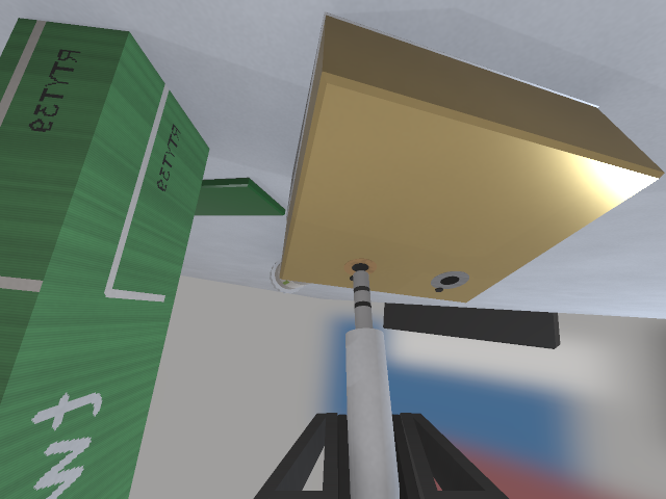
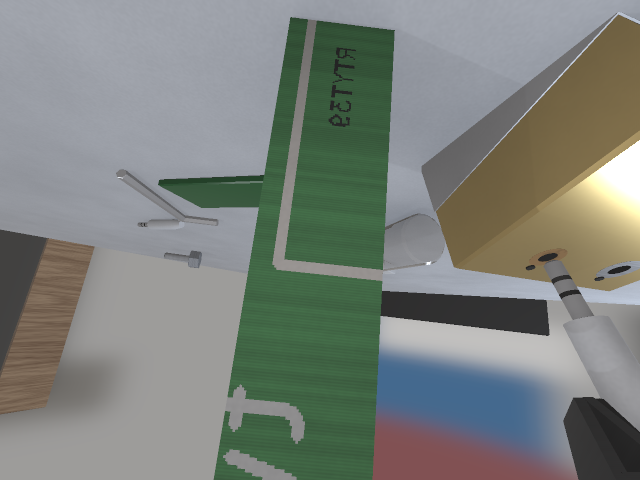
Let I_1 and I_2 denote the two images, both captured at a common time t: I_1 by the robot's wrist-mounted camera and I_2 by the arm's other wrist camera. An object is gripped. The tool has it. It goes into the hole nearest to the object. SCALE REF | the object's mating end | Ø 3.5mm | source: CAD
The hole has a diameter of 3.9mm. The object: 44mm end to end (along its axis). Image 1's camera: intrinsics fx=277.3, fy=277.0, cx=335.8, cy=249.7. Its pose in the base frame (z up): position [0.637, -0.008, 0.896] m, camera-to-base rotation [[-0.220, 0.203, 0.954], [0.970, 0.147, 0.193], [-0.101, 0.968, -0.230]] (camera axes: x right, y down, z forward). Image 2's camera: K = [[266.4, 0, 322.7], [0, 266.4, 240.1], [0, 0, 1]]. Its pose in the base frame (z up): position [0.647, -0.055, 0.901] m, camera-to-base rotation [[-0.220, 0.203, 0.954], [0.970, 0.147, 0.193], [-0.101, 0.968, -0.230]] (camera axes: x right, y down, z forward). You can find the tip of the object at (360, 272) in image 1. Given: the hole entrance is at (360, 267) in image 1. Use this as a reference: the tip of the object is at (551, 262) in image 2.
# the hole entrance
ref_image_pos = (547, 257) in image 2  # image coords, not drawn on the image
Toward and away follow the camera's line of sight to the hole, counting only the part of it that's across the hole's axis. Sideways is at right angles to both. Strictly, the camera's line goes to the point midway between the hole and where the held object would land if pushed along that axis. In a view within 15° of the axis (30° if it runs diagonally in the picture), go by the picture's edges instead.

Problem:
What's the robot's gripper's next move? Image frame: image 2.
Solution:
It's lined up and straight, so push it straight in.
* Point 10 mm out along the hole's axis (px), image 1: (362, 308)
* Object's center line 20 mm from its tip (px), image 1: (366, 367)
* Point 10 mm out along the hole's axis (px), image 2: (570, 296)
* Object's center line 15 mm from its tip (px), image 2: (588, 326)
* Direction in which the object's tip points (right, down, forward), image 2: [0.00, -0.82, 0.58]
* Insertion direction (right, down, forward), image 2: [0.00, -0.82, 0.58]
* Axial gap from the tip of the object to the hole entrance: 2 mm
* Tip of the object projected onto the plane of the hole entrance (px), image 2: (548, 256)
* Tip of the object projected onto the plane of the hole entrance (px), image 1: (360, 267)
